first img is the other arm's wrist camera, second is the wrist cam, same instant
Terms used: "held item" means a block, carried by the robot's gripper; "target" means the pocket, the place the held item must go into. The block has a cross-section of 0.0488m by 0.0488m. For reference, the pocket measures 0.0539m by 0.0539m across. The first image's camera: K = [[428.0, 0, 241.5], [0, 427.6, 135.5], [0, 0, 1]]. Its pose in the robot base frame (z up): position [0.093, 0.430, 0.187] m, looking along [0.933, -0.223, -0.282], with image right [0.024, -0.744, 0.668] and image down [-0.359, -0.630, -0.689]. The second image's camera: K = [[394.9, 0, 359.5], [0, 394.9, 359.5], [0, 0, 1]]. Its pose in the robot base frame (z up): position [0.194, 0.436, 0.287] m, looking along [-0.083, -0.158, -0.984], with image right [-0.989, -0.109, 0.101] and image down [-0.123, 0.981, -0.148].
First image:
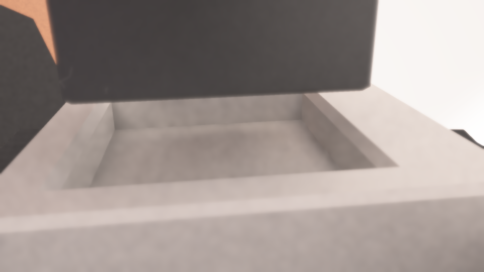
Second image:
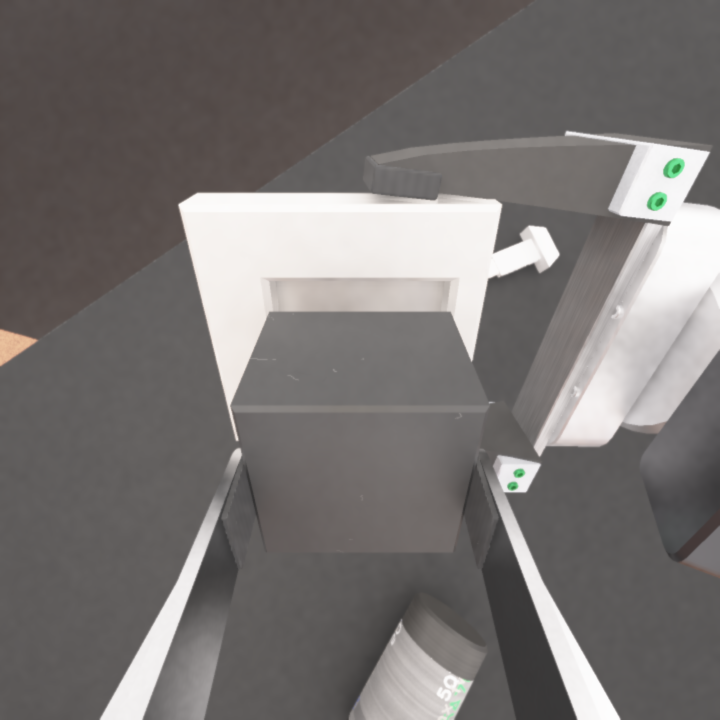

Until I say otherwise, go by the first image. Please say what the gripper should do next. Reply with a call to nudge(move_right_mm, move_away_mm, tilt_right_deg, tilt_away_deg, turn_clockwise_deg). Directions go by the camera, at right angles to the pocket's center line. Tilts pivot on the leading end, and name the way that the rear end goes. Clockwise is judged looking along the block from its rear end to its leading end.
nudge(0.0, 0.0, 0, 0, 0)

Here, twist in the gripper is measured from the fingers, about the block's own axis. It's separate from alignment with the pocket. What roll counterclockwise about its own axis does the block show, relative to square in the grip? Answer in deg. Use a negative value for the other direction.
0.0
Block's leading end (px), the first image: [213, 67]
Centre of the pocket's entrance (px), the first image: [215, 120]
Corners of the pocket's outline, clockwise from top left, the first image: [110, 94], [302, 85], [383, 162], [54, 184]
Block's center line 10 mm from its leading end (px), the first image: [211, 18]
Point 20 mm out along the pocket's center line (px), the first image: [211, 28]
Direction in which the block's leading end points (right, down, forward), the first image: [0.01, 0.93, 0.36]
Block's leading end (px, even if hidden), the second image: [360, 382]
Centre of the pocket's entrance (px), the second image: [360, 360]
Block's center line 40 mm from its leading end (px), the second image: [360, 491]
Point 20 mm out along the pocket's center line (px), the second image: [360, 399]
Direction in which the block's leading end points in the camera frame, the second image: [0.00, -0.56, 0.83]
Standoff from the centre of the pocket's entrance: 11.9 mm
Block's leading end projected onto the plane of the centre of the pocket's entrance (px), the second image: [360, 360]
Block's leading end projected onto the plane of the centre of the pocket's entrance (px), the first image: [215, 120]
